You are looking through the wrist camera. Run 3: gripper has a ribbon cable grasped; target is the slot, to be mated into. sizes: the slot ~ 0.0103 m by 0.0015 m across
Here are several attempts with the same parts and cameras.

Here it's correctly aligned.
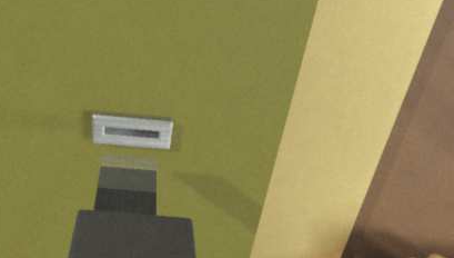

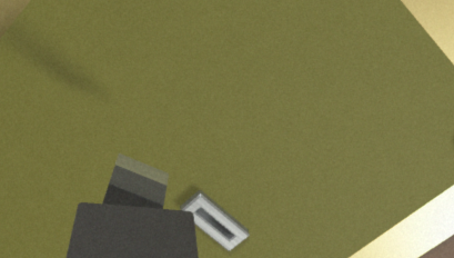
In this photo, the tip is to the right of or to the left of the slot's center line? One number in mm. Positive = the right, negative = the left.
-13.0

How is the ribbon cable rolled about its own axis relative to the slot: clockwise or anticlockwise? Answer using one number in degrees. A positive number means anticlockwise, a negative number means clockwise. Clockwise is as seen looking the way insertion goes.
21

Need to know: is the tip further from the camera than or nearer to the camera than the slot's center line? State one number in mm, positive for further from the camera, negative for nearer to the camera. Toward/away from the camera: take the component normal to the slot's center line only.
-20.1

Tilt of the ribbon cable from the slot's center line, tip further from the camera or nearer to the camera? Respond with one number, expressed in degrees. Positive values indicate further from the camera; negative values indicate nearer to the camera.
-1

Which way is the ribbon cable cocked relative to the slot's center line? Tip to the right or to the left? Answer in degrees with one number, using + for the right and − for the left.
6

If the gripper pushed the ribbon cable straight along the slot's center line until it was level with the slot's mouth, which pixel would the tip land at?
[144, 142]

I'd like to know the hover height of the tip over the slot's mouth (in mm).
9.1 mm

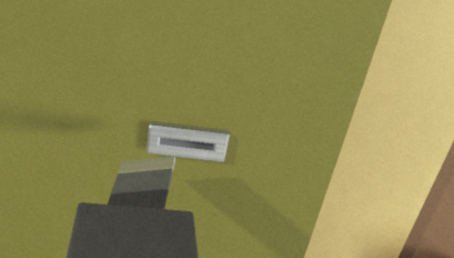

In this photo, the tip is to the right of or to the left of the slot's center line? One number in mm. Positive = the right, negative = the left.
-6.6

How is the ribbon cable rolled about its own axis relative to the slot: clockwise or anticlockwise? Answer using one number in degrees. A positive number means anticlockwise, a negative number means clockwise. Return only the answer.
17

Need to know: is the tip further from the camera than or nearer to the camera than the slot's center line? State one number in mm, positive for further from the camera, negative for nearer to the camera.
-0.5

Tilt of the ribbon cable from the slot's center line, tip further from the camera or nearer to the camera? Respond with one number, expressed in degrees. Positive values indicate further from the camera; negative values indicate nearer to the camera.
0

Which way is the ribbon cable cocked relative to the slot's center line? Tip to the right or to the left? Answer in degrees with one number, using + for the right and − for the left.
4

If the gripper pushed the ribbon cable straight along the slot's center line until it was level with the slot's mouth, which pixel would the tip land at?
[151, 139]

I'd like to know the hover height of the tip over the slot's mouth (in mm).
7.5 mm

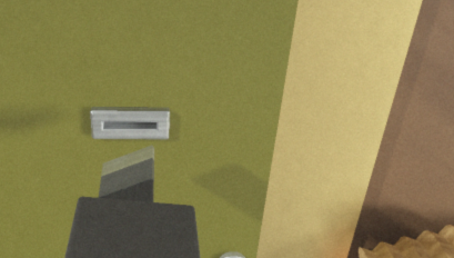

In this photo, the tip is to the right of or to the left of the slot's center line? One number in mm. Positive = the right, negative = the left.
0.0

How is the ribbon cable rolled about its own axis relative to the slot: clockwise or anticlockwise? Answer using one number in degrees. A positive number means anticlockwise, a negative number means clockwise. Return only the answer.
24

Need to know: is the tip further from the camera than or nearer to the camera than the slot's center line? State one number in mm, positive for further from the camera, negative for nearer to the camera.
-0.1

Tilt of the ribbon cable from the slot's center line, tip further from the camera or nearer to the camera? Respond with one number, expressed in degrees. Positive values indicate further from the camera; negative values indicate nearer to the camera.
0

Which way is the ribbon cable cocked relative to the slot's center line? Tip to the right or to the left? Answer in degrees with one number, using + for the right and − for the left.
0

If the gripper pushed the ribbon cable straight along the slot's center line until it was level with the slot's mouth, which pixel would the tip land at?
[130, 126]

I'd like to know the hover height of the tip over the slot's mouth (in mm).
10.6 mm

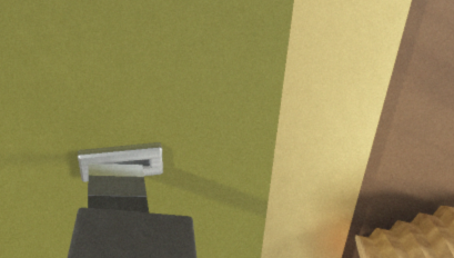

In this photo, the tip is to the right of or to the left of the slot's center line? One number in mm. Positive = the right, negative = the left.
-1.0

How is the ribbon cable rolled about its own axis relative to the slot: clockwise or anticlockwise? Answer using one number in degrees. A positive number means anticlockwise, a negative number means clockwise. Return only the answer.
-8

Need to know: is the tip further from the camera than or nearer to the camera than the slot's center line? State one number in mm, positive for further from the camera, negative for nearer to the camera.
-1.2

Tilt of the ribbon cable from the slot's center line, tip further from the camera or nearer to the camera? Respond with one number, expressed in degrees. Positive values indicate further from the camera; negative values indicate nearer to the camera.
8

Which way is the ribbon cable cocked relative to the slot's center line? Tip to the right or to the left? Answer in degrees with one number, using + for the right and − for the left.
0

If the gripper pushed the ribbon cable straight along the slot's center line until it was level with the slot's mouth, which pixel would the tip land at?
[115, 161]

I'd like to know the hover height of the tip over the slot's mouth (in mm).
1.2 mm

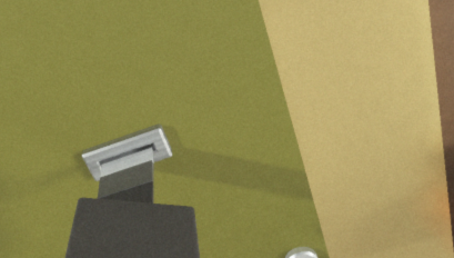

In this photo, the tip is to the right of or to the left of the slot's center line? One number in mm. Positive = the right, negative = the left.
0.1

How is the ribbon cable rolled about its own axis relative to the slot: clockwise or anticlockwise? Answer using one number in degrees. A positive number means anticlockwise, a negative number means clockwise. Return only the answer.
0

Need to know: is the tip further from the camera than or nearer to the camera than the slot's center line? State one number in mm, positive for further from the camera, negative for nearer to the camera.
0.0

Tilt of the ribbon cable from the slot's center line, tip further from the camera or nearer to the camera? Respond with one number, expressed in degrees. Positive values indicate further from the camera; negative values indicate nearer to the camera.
0

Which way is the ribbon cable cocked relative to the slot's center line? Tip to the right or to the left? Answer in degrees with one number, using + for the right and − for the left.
0

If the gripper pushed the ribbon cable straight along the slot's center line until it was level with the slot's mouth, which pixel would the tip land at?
[127, 156]

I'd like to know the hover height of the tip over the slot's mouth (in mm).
0.3 mm

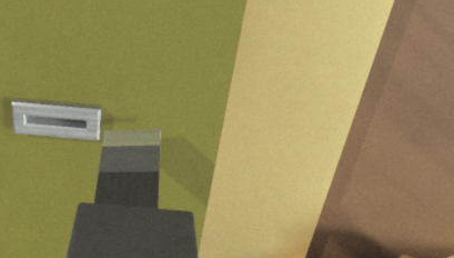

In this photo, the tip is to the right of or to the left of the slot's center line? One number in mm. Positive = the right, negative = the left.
12.9

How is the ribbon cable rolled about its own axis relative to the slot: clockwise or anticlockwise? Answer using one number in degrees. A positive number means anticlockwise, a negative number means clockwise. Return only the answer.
9

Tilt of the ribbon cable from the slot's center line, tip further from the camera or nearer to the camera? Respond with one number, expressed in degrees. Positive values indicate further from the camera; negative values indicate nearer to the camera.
-10

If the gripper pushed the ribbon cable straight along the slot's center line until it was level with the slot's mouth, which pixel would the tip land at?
[132, 128]

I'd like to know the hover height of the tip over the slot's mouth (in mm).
1.2 mm

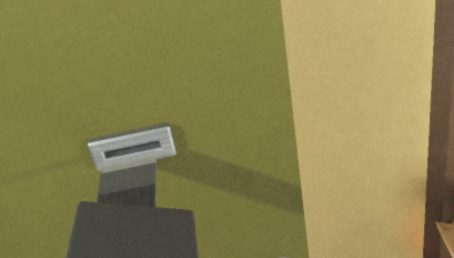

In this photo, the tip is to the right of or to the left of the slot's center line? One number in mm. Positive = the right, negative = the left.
-0.4

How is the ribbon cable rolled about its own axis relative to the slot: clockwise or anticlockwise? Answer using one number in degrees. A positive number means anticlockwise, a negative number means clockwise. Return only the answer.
0

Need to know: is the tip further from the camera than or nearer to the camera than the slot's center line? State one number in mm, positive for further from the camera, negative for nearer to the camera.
0.1

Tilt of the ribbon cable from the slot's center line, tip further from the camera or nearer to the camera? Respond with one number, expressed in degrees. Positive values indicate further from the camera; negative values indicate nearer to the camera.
0

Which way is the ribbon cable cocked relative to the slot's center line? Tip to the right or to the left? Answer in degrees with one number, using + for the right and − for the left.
0

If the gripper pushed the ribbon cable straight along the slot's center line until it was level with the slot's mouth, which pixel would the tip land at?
[129, 151]

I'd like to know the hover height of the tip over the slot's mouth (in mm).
2.0 mm
